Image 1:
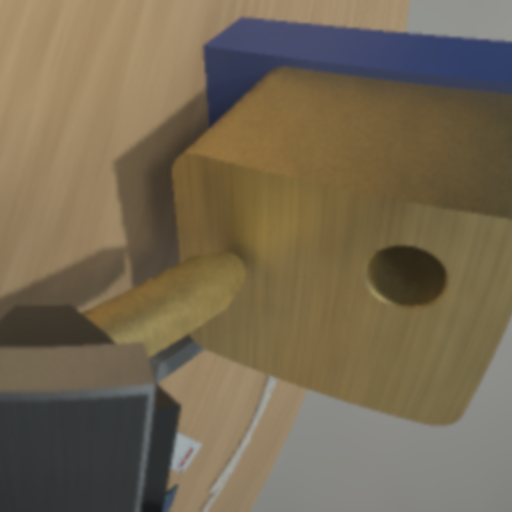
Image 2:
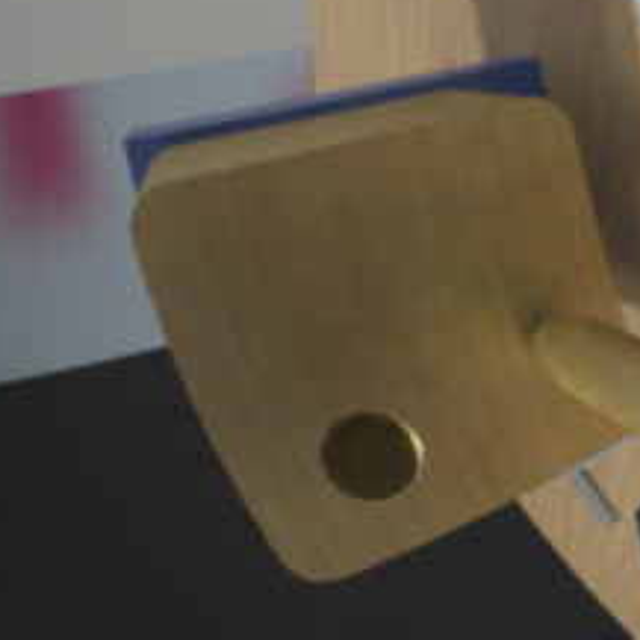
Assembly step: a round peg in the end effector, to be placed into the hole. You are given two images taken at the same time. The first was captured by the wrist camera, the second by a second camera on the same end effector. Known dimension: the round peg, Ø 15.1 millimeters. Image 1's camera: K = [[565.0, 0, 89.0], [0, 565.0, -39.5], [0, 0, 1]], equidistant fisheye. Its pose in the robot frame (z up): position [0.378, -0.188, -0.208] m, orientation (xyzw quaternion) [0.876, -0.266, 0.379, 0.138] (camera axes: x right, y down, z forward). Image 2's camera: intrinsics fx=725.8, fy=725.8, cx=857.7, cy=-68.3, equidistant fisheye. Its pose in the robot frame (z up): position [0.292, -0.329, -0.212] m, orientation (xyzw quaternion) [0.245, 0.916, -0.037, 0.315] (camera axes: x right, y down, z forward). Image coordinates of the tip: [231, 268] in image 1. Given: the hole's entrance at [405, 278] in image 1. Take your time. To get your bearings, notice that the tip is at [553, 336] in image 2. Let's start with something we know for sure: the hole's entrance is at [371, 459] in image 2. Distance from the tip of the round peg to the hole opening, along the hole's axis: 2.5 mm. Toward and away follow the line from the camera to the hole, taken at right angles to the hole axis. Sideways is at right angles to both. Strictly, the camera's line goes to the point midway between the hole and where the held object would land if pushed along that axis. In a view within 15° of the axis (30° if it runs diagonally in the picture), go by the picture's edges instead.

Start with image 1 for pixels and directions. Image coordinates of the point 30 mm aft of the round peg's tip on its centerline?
[138, 323]

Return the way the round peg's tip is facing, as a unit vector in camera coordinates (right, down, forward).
[0.79, -0.05, 0.61]

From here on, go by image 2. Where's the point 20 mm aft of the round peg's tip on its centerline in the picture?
[632, 380]

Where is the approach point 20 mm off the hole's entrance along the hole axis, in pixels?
[410, 516]

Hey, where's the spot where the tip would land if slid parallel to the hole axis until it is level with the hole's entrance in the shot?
[546, 332]

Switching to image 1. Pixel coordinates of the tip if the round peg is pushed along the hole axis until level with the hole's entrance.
[236, 262]

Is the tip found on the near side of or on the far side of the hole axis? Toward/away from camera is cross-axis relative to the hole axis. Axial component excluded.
far side

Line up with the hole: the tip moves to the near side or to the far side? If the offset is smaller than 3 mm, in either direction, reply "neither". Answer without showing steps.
near side

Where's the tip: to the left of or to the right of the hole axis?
left

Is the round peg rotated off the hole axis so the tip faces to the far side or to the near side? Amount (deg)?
far side, 8°

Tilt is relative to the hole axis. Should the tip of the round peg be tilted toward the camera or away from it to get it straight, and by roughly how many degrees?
Toward the camera, 8°

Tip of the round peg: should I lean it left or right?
Left.

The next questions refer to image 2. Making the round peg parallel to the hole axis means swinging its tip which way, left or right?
right

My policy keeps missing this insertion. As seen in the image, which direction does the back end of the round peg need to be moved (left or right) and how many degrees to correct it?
Left, 4 degrees
